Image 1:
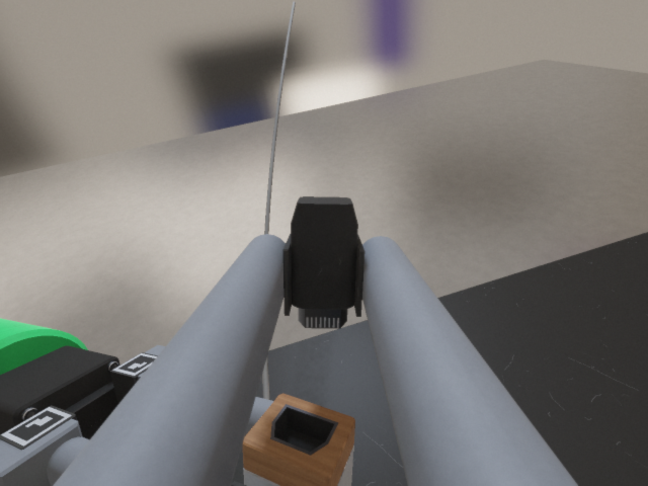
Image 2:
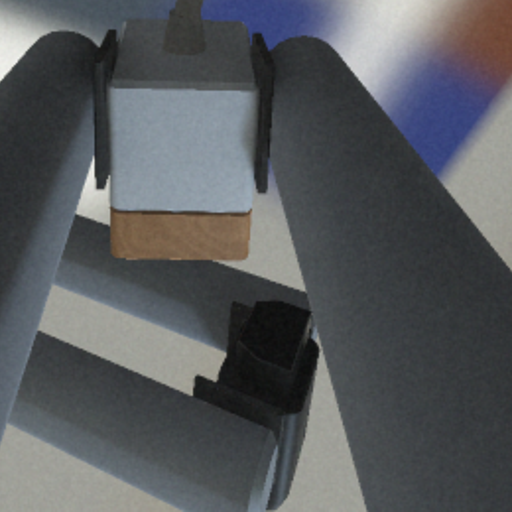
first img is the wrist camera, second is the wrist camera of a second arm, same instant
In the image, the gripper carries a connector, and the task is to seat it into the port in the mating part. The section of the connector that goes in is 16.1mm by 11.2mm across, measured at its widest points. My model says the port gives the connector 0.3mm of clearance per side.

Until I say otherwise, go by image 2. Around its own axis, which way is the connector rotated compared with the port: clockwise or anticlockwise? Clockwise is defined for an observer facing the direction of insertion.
Anticlockwise

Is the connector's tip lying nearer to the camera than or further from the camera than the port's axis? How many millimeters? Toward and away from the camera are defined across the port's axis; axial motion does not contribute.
Nearer, 0.2 mm

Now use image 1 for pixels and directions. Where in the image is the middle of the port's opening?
x=301, y=429

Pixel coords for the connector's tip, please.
x=322, y=319

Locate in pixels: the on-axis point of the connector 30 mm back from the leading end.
x=324, y=232

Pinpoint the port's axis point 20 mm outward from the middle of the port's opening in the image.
x=302, y=371

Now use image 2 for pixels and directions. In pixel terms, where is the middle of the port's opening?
x=180, y=208

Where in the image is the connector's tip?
x=274, y=329

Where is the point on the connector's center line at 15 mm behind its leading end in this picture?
x=267, y=384

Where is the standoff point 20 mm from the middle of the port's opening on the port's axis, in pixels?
x=178, y=293

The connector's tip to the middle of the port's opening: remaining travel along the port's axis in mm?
26.5 mm

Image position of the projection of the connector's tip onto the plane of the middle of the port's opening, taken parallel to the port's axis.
x=285, y=218

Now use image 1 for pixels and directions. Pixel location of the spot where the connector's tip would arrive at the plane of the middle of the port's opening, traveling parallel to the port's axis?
x=320, y=387
